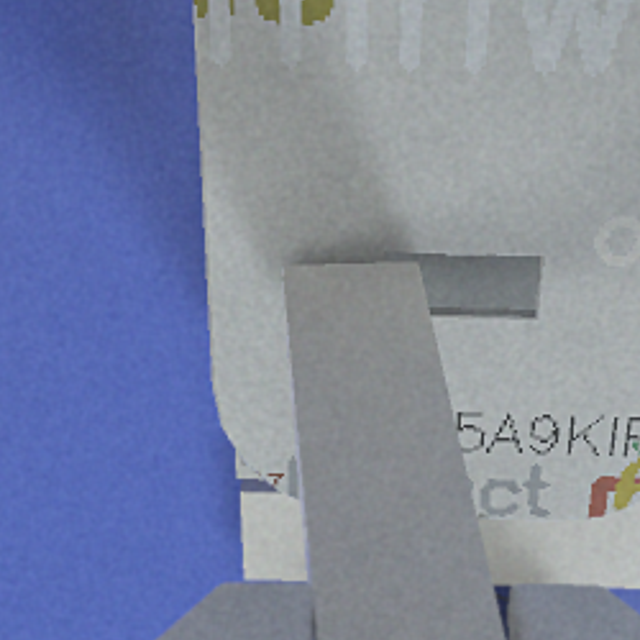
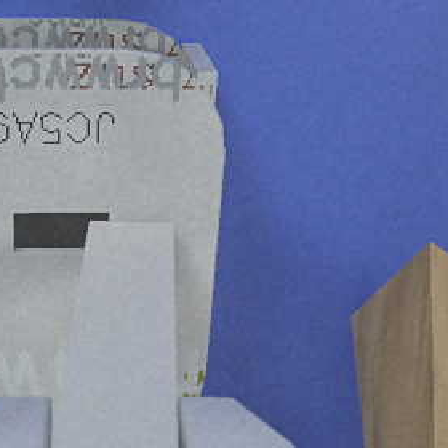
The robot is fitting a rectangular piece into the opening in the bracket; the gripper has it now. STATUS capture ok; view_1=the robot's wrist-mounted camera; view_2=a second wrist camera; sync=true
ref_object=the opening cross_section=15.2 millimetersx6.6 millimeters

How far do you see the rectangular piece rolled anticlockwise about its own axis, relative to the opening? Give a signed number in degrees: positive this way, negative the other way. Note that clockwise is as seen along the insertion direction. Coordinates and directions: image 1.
0
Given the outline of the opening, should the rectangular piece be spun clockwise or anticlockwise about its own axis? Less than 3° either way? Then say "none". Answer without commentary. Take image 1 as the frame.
none
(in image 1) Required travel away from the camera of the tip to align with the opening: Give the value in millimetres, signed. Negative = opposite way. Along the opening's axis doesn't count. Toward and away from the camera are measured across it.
0.3
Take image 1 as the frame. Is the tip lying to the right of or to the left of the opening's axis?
left
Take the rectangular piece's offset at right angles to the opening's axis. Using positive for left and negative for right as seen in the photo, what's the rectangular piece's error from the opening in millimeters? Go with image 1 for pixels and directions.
+11.1 mm
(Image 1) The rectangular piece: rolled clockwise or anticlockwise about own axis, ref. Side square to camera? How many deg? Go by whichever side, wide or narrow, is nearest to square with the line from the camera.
clockwise, 9°
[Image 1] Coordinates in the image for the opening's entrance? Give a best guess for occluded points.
(462, 286)
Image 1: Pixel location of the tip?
(350, 285)
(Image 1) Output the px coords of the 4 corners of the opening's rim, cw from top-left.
(386, 253), (541, 257), (536, 318), (384, 314)
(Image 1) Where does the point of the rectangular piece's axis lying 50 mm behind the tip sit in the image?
(399, 598)
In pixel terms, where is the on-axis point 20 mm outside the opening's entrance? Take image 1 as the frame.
(465, 390)
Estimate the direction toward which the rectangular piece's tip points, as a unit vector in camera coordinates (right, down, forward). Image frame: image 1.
[-0.08, -0.64, 0.77]
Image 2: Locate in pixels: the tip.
(130, 236)
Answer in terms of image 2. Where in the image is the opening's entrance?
(61, 233)
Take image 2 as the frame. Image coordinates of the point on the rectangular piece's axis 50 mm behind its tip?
(119, 394)
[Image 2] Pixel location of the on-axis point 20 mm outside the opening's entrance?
(65, 286)
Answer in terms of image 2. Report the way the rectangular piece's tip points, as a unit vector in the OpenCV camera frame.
[0.07, -0.54, 0.84]
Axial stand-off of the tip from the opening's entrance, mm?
0.9 mm
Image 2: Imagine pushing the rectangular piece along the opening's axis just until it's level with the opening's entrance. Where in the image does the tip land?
(130, 234)
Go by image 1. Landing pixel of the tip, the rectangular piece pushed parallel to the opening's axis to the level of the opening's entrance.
(350, 281)
